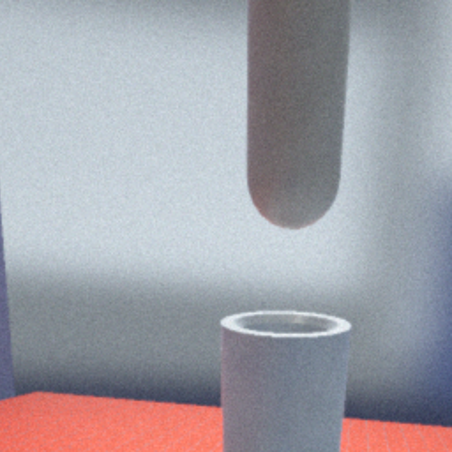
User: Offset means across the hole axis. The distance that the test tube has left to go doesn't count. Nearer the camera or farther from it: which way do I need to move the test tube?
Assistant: Nearer the camera.
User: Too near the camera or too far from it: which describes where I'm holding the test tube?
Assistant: Too far from it.
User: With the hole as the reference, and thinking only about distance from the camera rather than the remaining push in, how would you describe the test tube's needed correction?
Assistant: Closer to the camera
